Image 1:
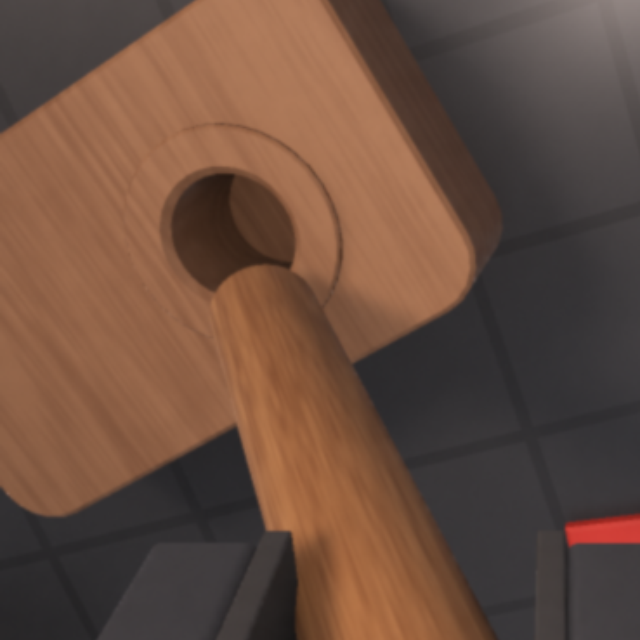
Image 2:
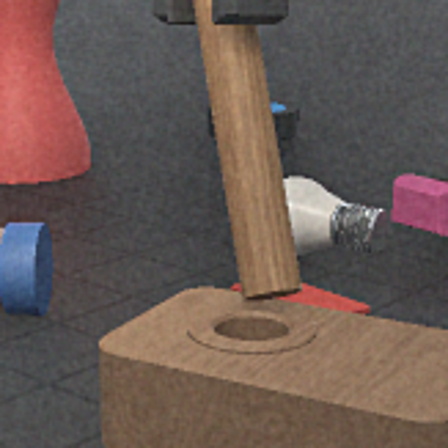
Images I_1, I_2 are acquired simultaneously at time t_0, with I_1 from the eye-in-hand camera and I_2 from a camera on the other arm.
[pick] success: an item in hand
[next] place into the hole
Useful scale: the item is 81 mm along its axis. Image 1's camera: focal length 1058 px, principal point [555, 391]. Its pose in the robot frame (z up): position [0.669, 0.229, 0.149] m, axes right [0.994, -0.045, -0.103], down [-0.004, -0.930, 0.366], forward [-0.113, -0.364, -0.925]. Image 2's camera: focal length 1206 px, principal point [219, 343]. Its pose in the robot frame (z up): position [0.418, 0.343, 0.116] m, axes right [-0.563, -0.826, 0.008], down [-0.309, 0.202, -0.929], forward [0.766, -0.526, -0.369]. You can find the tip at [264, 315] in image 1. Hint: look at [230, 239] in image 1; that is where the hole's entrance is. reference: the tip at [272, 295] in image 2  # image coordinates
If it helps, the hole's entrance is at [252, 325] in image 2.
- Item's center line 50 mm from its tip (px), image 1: [350, 529]
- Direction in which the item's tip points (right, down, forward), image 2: [0.16, 0.98, -0.09]
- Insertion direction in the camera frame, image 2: [-0.01, 0.93, 0.37]
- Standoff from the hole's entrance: 4 mm
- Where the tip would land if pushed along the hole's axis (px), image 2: [272, 311]
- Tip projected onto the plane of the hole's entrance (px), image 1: [275, 306]
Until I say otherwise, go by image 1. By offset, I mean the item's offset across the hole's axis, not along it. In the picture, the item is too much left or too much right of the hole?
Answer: Too much right
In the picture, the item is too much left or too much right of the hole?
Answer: Too much right
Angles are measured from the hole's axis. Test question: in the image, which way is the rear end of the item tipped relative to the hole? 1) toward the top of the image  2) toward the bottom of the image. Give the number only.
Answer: 2
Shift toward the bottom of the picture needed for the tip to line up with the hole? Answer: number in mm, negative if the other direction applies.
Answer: -9
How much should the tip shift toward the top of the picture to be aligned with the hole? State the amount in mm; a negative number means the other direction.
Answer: 9
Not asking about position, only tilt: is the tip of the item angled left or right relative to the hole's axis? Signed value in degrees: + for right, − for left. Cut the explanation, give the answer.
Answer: -28
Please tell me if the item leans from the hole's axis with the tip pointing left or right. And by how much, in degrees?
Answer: Left, 28°
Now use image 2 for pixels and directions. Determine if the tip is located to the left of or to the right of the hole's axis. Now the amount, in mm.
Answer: Right, 4 mm
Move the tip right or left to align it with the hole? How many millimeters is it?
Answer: Left, 4 mm
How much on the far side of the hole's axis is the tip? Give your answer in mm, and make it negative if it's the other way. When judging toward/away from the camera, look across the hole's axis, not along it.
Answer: 9
